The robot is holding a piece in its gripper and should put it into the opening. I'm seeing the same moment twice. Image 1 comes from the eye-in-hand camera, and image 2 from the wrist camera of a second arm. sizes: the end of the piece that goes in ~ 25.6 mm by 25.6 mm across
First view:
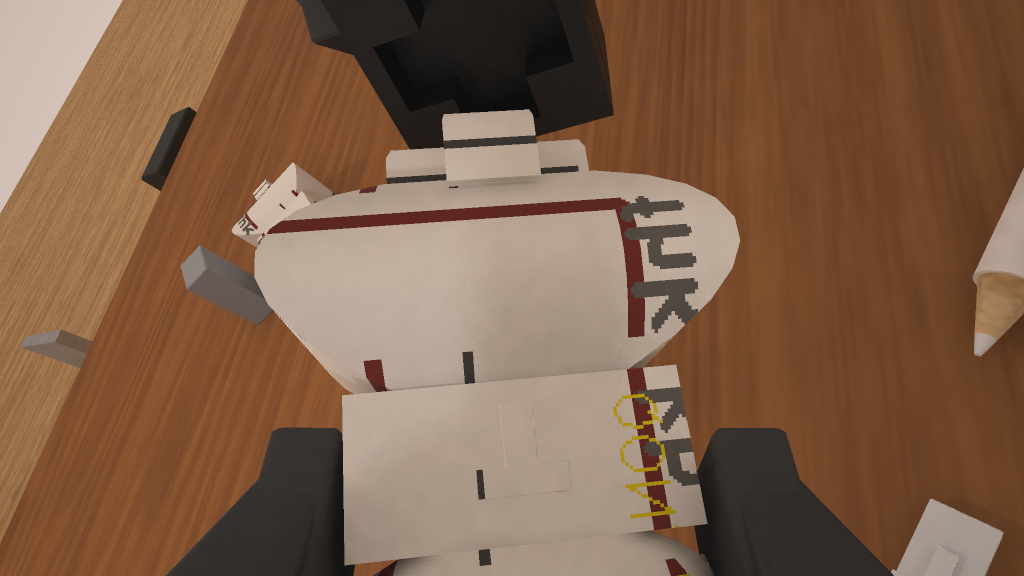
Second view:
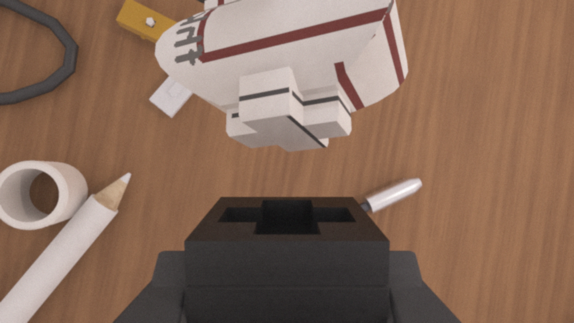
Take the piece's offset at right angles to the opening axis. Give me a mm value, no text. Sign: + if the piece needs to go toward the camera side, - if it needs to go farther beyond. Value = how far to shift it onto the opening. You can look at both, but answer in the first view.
7.0
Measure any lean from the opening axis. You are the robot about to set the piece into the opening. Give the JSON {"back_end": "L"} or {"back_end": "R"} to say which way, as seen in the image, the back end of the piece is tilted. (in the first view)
{"back_end": "R"}
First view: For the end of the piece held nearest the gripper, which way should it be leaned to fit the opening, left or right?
left
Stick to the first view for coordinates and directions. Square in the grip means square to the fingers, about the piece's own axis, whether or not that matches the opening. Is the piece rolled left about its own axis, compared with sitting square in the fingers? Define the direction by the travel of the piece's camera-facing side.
no
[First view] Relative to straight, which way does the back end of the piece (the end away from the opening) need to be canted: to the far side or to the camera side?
Camera side
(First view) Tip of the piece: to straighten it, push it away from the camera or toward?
Away
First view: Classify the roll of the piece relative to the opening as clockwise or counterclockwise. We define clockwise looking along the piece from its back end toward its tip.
clockwise
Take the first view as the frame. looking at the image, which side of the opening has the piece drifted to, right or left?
right
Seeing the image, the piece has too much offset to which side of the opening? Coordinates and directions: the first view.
The right
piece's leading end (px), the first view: (485, 165)
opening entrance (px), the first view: (474, 54)
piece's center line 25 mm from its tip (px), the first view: (503, 342)
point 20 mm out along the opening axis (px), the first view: (463, 142)
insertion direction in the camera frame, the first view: [0.03, -0.77, 0.64]
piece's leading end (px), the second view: (288, 136)
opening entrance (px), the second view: (287, 214)
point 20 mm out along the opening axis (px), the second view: (287, 115)
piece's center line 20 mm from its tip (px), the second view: (287, 54)
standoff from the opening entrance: 15.6 mm
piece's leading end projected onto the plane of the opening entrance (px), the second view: (288, 205)
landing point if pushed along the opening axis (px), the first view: (490, 99)
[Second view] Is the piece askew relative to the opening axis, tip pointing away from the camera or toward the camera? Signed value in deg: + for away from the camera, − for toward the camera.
-21
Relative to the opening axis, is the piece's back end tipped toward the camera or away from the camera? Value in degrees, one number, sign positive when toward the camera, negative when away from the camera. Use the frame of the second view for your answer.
-21
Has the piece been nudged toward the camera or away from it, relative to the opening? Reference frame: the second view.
Away from it
